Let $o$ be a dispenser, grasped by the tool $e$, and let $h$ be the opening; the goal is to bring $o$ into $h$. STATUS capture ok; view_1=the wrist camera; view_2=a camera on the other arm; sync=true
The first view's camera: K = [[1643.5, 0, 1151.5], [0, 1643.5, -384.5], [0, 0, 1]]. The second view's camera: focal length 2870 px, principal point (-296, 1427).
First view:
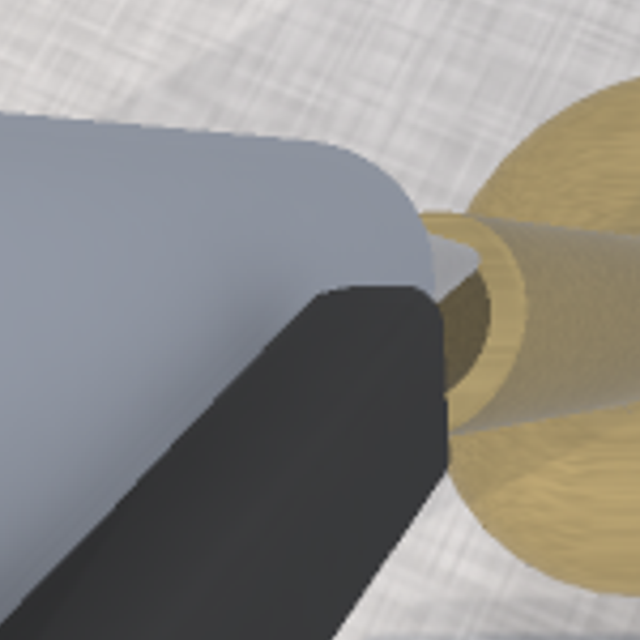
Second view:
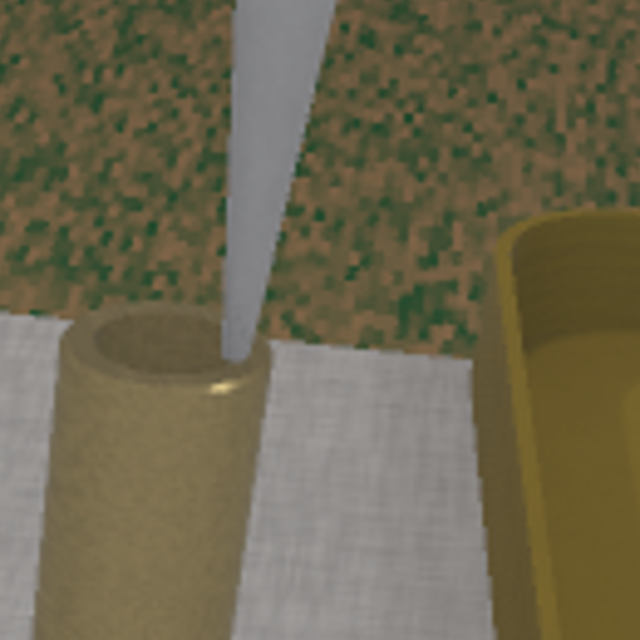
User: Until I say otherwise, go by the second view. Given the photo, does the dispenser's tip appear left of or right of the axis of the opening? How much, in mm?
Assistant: 4.7 mm right
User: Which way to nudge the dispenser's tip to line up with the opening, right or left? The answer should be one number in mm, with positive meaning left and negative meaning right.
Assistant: +4.7
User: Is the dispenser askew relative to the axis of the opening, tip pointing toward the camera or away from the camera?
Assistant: away
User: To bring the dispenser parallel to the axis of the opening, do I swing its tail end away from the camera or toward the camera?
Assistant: away
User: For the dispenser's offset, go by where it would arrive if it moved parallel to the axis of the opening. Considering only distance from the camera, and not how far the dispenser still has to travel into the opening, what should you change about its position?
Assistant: Move it farther from the camera
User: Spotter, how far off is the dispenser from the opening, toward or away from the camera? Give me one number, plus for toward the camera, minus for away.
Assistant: +1.5 mm
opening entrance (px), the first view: (416, 324)
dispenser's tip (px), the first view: (465, 261)
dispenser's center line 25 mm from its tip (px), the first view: (378, 280)
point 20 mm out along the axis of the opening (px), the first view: (269, 328)
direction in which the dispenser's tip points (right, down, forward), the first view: [-0.20, 0.32, 0.93]
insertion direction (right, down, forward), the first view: [0.01, 0.39, 0.92]
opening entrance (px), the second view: (166, 343)
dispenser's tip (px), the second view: (235, 353)
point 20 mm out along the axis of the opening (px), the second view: (203, 35)
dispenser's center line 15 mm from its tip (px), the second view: (264, 148)
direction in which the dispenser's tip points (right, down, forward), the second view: [0.03, 0.55, 0.83]
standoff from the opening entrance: 0.3 mm
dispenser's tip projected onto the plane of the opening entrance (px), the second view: (234, 358)
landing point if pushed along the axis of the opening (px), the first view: (467, 261)
